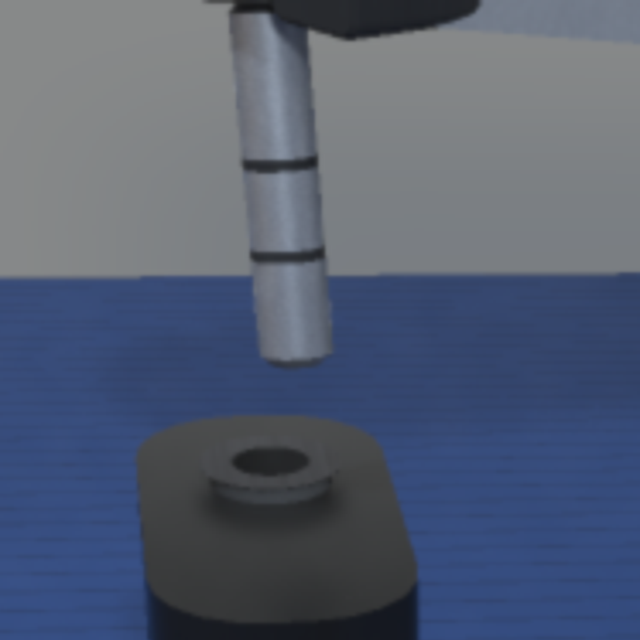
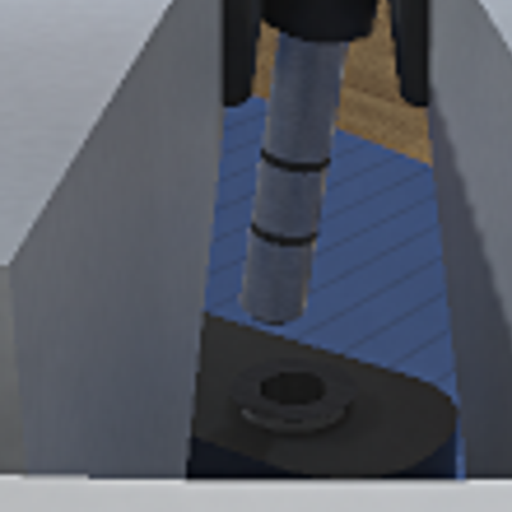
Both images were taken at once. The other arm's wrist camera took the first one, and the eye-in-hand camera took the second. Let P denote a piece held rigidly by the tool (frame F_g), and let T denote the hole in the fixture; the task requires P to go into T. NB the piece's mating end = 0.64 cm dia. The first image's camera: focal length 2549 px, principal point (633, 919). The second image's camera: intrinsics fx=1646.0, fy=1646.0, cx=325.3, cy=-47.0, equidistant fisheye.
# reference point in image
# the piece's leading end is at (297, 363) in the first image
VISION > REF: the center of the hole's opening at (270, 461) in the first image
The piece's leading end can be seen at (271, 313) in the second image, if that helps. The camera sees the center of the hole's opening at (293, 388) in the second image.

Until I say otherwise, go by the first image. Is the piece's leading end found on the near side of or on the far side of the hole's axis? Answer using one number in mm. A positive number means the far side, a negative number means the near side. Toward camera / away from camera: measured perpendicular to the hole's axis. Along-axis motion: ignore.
-1

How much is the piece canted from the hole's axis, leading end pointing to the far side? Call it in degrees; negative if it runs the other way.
-8

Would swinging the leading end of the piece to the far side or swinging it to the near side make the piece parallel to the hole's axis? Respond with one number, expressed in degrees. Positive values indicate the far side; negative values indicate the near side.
8

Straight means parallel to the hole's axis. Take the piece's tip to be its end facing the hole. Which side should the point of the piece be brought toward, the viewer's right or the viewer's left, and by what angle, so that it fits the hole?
The viewer's left, 3°
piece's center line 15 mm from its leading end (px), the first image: (282, 185)
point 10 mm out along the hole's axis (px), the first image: (266, 353)
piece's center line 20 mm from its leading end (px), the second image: (300, 123)
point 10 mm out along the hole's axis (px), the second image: (293, 298)
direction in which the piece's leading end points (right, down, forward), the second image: [-0.15, 0.95, 0.28]
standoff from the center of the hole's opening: 9 mm
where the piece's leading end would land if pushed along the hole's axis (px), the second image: (272, 397)
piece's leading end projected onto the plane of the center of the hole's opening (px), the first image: (300, 463)
